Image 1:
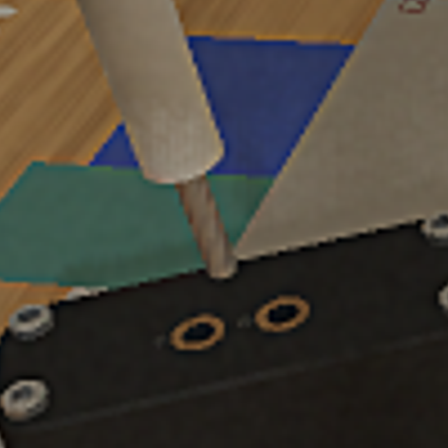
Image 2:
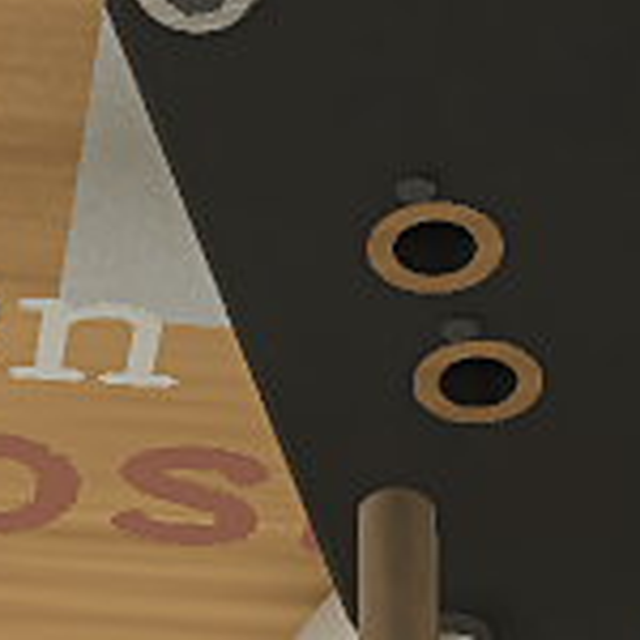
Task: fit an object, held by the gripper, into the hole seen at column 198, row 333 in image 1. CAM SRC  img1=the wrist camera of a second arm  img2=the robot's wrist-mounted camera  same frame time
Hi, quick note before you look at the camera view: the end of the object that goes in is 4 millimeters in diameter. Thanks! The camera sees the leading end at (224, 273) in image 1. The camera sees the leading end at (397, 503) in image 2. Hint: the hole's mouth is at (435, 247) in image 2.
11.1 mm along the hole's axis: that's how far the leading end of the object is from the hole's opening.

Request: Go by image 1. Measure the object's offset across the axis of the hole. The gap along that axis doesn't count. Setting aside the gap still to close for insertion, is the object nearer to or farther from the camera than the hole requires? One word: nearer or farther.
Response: nearer
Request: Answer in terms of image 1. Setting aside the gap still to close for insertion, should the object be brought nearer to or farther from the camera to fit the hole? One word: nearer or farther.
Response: farther
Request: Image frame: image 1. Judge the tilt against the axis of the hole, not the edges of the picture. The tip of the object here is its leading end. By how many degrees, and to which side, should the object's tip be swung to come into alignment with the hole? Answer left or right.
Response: 2 degrees, left
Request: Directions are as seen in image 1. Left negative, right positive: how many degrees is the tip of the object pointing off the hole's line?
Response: 2°
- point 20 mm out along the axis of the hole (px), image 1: (158, 212)
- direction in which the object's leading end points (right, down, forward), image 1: [0.17, 0.77, 0.61]
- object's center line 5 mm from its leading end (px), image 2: (398, 586)
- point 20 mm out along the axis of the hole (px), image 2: (450, 574)
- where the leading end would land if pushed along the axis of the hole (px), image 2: (391, 331)
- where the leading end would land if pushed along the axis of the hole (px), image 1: (244, 339)
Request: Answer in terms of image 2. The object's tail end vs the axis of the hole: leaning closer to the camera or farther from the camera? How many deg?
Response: closer, 2°
